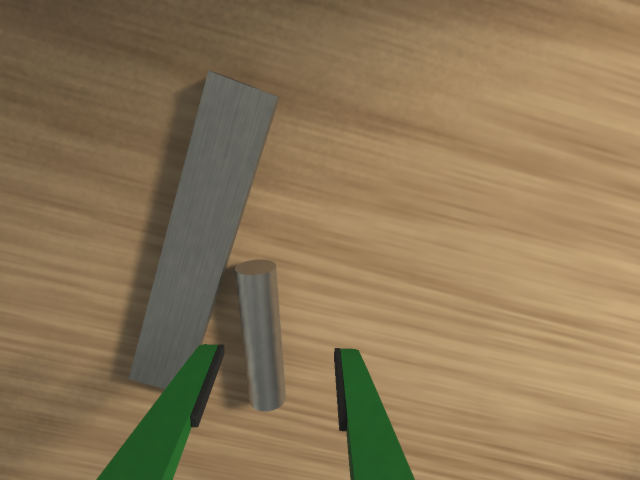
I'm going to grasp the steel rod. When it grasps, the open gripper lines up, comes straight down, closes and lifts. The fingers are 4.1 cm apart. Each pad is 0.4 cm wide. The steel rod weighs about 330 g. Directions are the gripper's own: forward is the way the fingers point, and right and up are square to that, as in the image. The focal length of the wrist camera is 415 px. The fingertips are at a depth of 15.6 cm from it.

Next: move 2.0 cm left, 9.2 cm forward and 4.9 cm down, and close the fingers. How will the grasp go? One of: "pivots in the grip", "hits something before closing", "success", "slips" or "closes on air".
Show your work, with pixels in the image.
Open fingertips: (225, 332) and (291, 334)
Their height above the table: 1.2 cm
Way in: clear.
The fingers overlap it by 1.2 cm from their tips.
Width at the pads: 2.3 cm
Once gripped, the pads press on it about 5° from head-on.
Weight: about 330 g
Center of mass: (262, 336), 0.3 cm horizontally from the middle of where it's gripped
The pads can hold that.
Answer: success
